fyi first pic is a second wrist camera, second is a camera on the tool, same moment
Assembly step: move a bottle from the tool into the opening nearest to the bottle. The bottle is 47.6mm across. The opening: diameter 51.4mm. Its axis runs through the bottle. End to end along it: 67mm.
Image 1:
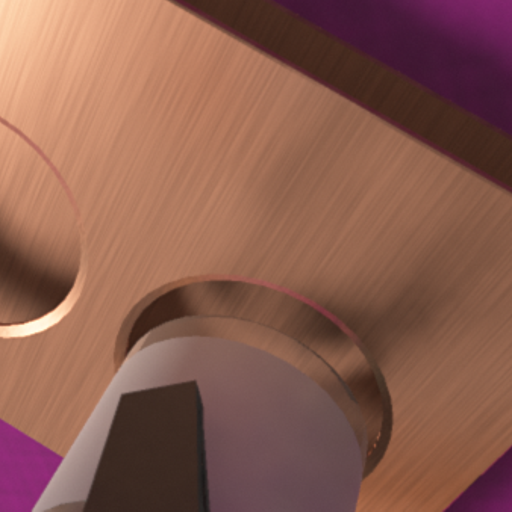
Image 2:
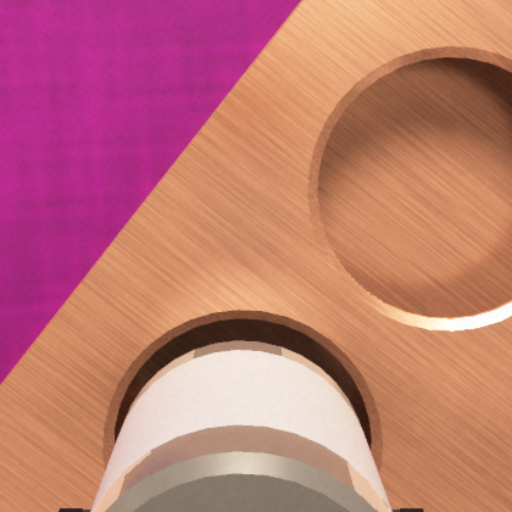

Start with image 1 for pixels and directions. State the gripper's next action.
It's lined up and straight, so push it straight in.
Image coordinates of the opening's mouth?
[246, 395]
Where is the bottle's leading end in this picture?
[241, 412]
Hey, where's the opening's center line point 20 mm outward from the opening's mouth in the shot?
[214, 473]
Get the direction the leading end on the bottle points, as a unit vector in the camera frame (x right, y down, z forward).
[0.32, -0.43, 0.84]
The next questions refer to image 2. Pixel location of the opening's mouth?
[242, 448]
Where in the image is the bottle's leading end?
[241, 459]
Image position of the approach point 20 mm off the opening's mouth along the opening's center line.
[242, 494]
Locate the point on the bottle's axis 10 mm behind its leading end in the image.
[241, 482]
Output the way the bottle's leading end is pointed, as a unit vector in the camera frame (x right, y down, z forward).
[0.00, -0.07, 1.00]
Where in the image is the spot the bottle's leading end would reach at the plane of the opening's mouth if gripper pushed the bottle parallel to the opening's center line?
[241, 449]
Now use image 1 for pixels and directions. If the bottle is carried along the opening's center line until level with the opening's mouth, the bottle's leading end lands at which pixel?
[248, 396]
